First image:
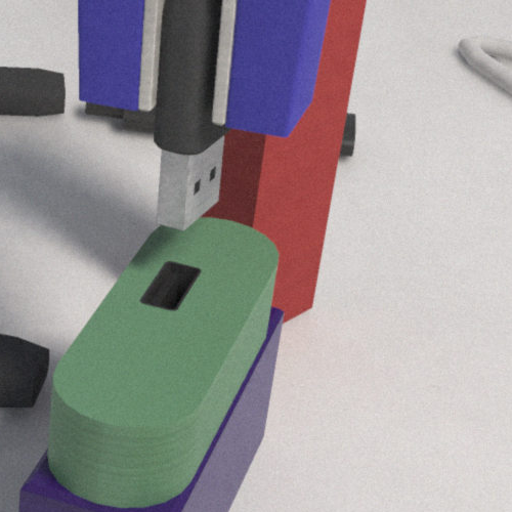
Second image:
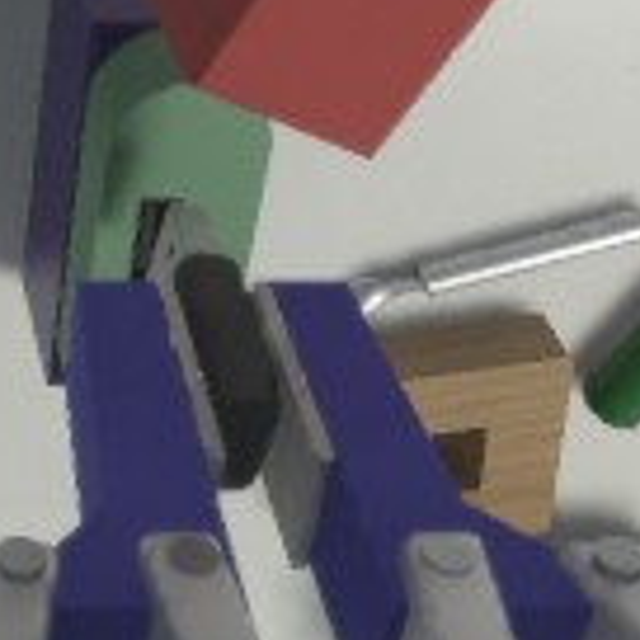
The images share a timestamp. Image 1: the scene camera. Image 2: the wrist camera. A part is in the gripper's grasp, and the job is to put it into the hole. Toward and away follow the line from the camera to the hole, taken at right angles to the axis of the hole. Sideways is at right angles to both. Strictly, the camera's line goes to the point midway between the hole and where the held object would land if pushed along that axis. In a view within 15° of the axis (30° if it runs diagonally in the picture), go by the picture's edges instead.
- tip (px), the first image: x=187, y=212
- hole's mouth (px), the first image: x=171, y=285
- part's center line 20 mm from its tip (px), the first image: x=198, y=81
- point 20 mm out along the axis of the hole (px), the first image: x=185, y=161
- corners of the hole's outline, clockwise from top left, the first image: x=168, y=262, x=199, y=269, x=174, y=310, x=141, y=301
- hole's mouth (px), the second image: x=155, y=240
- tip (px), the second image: x=174, y=245
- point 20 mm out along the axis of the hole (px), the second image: x=190, y=341
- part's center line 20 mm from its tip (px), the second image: x=207, y=347
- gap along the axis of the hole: 9.1 mm
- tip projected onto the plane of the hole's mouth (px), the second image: x=159, y=202
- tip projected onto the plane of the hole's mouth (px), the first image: x=181, y=266
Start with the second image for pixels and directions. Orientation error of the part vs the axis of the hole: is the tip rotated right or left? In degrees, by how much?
1° right
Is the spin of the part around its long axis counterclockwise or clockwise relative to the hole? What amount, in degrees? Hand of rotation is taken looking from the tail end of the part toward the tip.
8° clockwise
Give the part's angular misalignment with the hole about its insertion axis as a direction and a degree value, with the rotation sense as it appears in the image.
clockwise 8 deg
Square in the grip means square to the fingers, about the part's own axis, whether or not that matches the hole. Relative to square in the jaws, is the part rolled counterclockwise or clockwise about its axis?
clockwise
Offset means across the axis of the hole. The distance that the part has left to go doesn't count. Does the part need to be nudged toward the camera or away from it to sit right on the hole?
Away from it
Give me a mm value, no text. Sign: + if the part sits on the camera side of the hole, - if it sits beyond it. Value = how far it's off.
5.5
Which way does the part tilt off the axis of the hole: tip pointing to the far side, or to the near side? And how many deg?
3° to the far side
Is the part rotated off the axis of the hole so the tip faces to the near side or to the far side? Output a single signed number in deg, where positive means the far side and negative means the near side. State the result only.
+3
